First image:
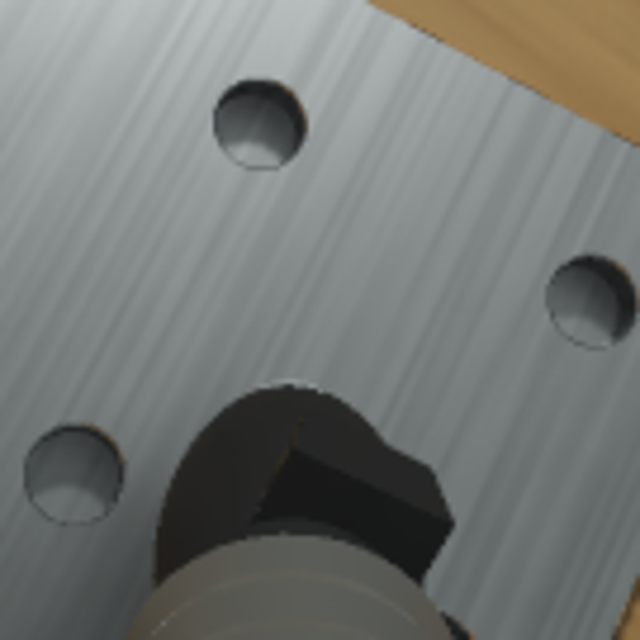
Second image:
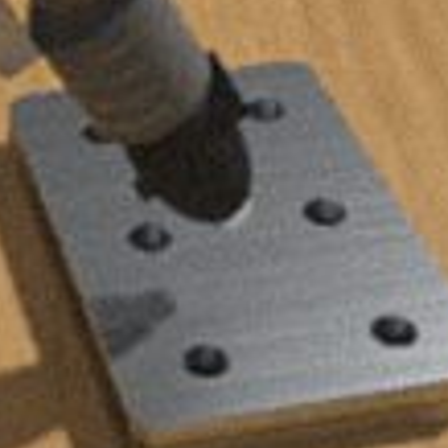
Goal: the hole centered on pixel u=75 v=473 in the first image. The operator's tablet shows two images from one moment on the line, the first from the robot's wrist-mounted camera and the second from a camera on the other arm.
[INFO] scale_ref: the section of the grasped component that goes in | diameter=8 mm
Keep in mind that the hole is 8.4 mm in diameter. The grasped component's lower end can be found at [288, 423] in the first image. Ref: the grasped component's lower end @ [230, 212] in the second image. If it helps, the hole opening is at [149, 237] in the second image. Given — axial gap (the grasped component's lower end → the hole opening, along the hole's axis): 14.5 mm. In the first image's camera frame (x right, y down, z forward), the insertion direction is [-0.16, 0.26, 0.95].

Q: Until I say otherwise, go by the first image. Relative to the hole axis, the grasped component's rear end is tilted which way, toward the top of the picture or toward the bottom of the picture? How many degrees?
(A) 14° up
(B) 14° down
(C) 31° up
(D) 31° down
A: D
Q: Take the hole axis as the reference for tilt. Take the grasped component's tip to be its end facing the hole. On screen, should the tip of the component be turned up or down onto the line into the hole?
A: down
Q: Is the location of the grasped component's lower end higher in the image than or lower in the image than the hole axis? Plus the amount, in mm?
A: 3.1 mm higher
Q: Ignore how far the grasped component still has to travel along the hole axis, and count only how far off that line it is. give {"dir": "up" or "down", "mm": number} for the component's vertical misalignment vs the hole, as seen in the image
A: {"dir": "up", "mm": 3.1}
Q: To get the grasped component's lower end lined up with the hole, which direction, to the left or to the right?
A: left
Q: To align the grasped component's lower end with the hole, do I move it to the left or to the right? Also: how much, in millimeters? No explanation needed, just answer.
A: 16.3 mm left
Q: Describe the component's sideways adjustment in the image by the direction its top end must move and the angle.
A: Right, 8°
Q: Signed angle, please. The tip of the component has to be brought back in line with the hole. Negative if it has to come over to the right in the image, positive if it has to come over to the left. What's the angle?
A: 8°
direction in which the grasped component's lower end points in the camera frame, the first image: [0.00, -0.27, 0.96]
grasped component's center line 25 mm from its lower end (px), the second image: [178, 134]
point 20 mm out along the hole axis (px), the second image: [159, 152]
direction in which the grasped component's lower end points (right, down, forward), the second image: [0.49, 0.38, 0.79]
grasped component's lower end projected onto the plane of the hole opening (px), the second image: [220, 273]
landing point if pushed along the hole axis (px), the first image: [261, 440]
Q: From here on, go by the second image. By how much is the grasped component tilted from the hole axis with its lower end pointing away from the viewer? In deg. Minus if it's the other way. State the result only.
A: 20
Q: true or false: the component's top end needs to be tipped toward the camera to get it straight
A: false
